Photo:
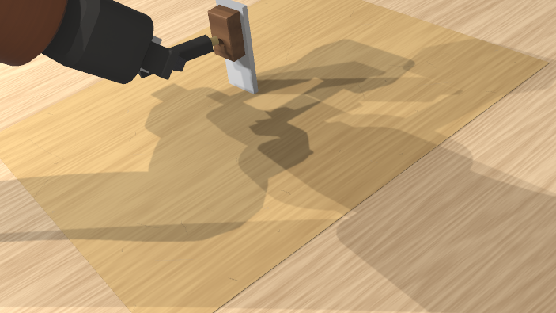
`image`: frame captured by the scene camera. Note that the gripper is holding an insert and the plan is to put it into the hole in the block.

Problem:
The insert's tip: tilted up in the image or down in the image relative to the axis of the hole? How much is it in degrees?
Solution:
10° down
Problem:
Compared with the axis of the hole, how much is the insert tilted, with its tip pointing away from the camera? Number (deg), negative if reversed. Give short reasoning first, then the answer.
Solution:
If it were straight, the insert would be seen about 57° from end-on
It's seen about 74° from end-on
Its rear end leans 74 - 57 = 17° farther from the camera, so its tip points closer to the camera
=> -17
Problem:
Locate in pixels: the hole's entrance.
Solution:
(220, 42)
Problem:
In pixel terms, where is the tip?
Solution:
(217, 40)
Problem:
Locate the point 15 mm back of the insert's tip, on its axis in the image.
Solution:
(195, 48)
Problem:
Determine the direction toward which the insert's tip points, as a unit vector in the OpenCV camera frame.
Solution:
[0.91, -0.35, 0.21]
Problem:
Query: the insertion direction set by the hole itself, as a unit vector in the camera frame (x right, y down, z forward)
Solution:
[0.74, -0.47, 0.49]
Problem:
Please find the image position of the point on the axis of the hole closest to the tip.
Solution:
(217, 44)
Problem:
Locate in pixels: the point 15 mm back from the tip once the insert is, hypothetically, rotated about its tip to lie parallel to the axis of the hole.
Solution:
(199, 50)
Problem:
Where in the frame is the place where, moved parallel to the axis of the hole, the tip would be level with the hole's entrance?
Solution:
(220, 38)
